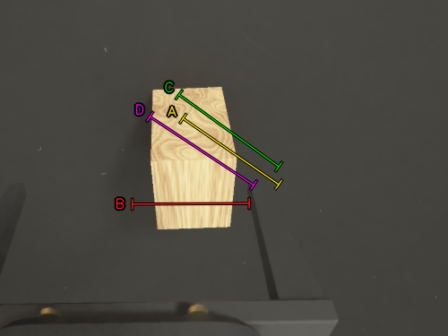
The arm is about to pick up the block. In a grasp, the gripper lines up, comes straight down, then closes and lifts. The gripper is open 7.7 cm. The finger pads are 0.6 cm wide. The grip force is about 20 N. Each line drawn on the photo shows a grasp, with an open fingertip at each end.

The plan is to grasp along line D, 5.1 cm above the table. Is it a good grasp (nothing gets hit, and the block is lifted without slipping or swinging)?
No
